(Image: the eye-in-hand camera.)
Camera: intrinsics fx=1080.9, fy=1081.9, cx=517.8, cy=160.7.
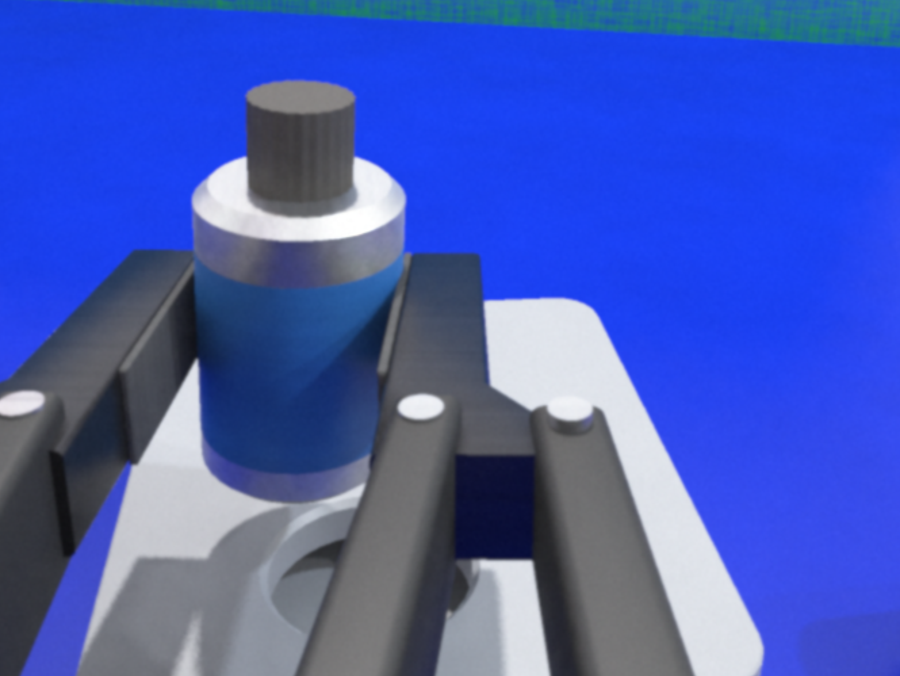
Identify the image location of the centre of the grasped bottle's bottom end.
(300, 450)

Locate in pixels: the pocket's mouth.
(371, 563)

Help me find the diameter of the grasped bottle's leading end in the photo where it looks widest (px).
166 px

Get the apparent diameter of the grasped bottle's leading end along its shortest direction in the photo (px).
98 px

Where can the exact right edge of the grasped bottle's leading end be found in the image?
(381, 447)

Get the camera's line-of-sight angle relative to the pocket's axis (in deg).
50°

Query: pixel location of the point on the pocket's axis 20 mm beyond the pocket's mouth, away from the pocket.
(371, 448)

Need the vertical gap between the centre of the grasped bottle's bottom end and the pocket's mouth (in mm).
15.4 mm

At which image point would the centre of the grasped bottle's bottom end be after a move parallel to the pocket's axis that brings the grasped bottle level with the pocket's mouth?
(302, 537)

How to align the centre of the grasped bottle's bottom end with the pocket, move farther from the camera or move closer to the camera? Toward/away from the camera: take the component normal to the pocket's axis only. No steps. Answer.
closer

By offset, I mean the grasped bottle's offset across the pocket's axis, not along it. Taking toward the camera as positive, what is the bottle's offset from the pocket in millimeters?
-7.1 mm

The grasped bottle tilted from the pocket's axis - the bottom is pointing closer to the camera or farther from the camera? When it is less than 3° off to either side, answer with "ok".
ok

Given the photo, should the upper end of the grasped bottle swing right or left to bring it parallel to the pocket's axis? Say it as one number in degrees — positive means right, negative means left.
-1

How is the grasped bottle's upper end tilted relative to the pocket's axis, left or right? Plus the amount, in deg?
right, 1°
